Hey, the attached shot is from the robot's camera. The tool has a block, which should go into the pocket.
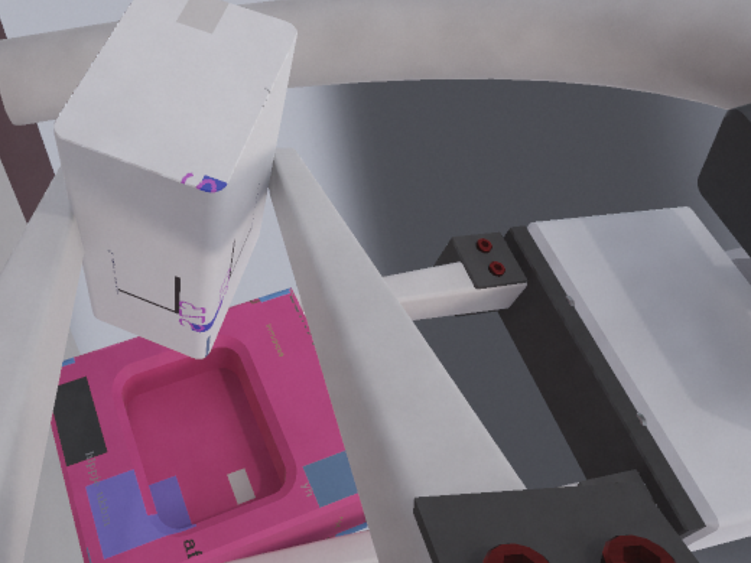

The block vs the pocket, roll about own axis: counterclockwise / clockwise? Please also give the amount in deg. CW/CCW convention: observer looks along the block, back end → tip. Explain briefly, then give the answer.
Across its tip, its midline runs from (123,248) to (235,291)
Matched to the pocket, that would run from (120,287) to (235,252)
So it's rolled about 42° clockwise
So: 42° clockwise
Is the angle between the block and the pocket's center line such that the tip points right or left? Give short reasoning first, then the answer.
Tip at (178,270)
50 mm back along its center line: (180,112)
If it were straight, that would be at (167,85)
The difference has a component of 12.0 px right
At about 7.12 px/mm, that's 12.0 / 7.12 = 1.7 mm
Its back end leans asin(1.7 / 50) = 2° that way, so its tip points left
So: left
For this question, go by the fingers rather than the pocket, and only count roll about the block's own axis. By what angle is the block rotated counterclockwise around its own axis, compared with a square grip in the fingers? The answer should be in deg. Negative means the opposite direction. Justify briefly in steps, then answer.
Across its tip, its midline runs from (123,248) to (235,291)
Square in the fingers, that would run from (117,272) to (239,267)
So it's rolled about 25° clockwise
So: -25
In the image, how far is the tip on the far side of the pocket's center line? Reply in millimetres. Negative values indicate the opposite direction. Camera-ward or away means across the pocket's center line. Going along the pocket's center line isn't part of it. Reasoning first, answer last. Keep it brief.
Tip at (178,270), pocket at (201,427)
Gap along the axis ≈ 36.8 mm
Pushed straight in, it lands at (184,355)
Its miss has a component of 73.5 px away from the camera
Scale that way ≈ 4.3 px/mm
Offset = 73.5 / 4.3 = 17.1 mm
So: 17.1
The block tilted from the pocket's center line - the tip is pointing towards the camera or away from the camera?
away
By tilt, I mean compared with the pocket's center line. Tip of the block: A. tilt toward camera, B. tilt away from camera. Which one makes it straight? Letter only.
A
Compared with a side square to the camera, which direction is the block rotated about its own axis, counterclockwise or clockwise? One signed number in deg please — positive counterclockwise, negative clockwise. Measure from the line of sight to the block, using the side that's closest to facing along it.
-23
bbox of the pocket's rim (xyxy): [116, 337, 294, 533]
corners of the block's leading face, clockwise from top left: (155,188), (262,227), (205,363), (88,315)
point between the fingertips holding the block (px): (181,174)
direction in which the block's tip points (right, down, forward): [-0.05, 0.54, 0.84]
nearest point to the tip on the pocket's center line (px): (199,351)
